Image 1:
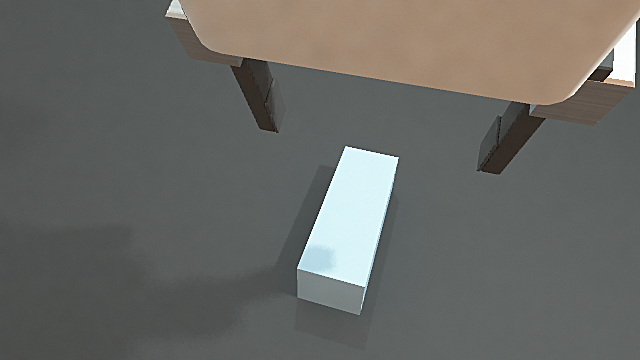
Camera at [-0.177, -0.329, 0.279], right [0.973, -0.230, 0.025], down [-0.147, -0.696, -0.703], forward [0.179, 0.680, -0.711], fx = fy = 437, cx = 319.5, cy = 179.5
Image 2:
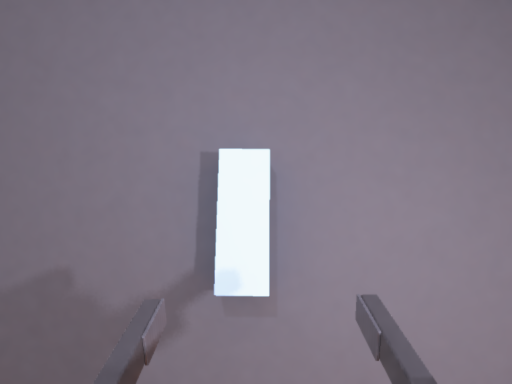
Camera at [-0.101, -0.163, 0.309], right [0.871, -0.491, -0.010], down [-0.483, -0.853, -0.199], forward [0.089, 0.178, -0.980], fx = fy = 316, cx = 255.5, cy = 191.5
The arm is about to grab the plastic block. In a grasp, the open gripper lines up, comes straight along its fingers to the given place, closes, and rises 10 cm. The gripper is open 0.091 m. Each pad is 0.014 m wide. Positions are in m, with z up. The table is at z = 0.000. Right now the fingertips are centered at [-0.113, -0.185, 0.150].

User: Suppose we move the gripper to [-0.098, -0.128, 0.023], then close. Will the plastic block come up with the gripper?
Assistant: Yes.

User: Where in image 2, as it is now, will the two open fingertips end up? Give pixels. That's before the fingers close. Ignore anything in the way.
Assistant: [193, 221] and [293, 219]

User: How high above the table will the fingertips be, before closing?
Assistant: 0.023 m

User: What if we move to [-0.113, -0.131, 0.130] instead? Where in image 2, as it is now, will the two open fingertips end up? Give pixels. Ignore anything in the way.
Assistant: [134, 218] and [293, 215]

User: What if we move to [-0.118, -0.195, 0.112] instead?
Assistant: [184, 319] and [338, 316]

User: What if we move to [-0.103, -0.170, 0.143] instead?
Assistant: [175, 272] and [352, 268]
